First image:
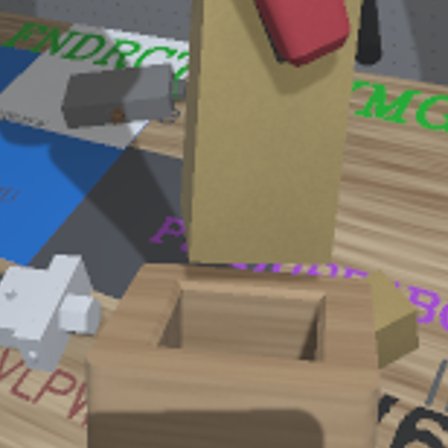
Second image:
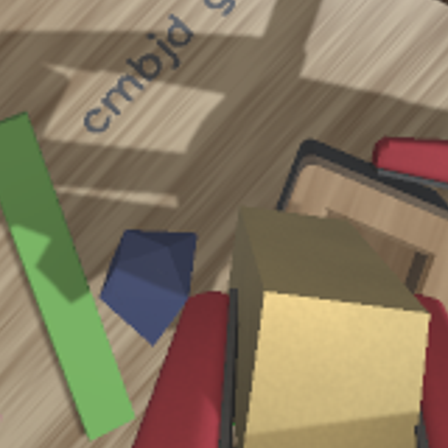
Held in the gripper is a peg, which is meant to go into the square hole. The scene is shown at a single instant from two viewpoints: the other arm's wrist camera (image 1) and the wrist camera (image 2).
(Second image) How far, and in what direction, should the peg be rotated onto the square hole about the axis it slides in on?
14 degrees clockwise
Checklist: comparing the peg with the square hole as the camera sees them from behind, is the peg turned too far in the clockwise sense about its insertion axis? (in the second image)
No
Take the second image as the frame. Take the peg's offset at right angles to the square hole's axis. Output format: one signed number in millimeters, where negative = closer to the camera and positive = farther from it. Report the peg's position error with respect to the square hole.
-6
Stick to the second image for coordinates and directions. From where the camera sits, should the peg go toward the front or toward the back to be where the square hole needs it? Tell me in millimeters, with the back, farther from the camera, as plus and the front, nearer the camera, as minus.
+6 mm
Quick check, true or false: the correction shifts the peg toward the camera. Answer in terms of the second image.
False
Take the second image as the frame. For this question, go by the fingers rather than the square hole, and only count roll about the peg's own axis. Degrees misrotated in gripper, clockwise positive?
+8°
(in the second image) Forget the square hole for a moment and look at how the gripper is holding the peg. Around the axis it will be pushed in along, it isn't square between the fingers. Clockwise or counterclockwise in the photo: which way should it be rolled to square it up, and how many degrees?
counterclockwise, 8 degrees
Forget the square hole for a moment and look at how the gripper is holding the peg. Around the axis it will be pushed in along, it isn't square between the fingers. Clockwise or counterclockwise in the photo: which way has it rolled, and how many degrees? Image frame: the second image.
clockwise, 8 degrees
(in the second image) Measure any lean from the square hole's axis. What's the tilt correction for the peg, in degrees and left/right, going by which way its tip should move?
7° right
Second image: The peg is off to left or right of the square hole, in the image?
Left
